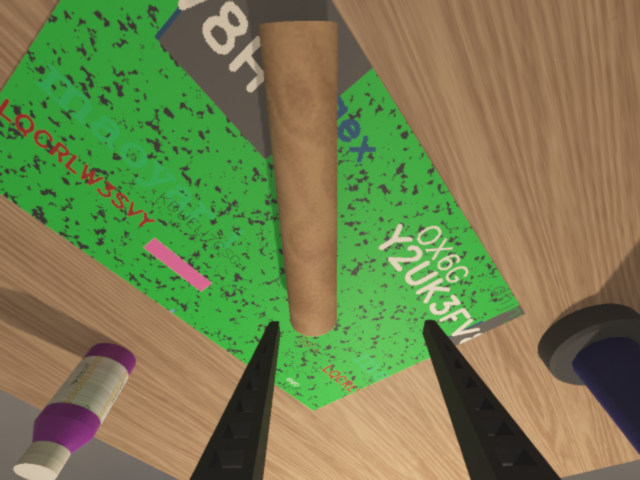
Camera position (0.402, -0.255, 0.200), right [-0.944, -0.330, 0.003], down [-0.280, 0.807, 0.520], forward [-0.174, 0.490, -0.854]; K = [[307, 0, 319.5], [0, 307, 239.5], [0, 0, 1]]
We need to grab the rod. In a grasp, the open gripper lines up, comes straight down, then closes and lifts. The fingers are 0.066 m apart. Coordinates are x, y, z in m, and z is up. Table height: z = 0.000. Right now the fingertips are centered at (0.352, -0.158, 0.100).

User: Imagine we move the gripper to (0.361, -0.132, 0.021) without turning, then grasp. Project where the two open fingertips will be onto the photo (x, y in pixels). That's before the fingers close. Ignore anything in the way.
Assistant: (269, 264) and (361, 264)

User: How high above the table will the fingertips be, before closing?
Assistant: 0.021 m

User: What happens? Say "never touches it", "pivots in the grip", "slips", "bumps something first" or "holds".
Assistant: holds

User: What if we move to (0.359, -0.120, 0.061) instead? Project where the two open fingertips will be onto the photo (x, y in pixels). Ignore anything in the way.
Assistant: (260, 317) and (365, 316)

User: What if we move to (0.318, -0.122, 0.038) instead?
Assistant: (322, 305) and (415, 304)
